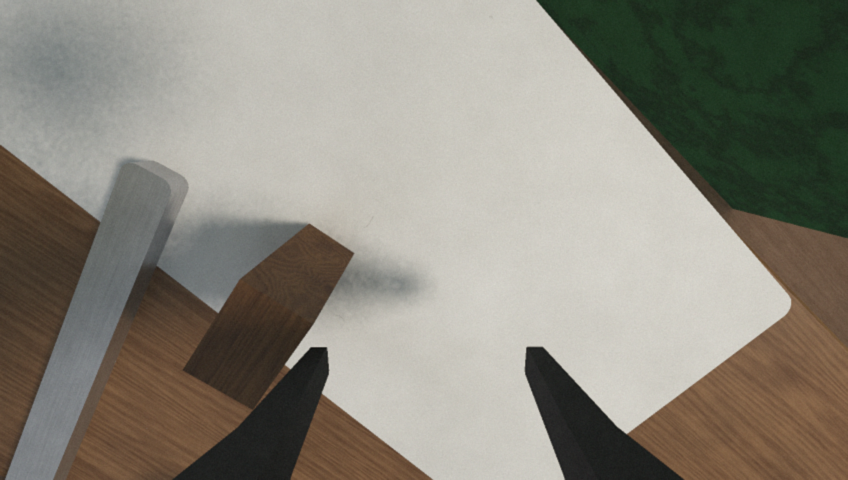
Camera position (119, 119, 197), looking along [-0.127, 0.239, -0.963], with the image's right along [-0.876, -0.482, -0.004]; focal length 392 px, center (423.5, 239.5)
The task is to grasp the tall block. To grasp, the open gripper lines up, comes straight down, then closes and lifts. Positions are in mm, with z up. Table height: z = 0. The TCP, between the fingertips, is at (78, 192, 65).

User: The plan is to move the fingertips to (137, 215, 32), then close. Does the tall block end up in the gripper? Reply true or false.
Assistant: true

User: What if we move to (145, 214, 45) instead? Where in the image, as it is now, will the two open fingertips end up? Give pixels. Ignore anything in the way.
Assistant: (174, 304) and (351, 303)

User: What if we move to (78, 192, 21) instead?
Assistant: (350, 308) and (503, 307)

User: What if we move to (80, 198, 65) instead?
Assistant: (317, 368) and (512, 368)
